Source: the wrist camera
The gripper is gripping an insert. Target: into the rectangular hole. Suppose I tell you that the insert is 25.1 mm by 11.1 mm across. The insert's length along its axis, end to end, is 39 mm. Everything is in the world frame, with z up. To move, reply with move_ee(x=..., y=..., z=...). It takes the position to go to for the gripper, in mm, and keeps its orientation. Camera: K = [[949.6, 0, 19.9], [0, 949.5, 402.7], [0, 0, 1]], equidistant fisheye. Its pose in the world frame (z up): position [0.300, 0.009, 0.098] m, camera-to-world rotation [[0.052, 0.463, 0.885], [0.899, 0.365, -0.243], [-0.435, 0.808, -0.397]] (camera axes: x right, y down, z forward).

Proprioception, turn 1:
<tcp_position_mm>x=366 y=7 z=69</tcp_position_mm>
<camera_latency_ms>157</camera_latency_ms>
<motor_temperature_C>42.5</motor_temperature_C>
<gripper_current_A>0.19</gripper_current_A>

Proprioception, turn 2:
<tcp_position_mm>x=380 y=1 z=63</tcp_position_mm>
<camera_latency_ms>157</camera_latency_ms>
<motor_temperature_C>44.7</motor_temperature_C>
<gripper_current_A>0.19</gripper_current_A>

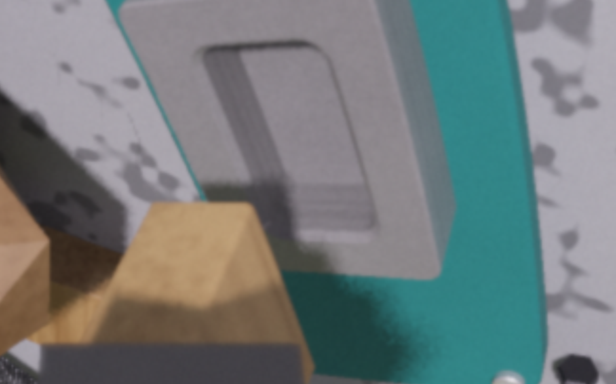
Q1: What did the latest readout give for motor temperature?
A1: 44.7 C
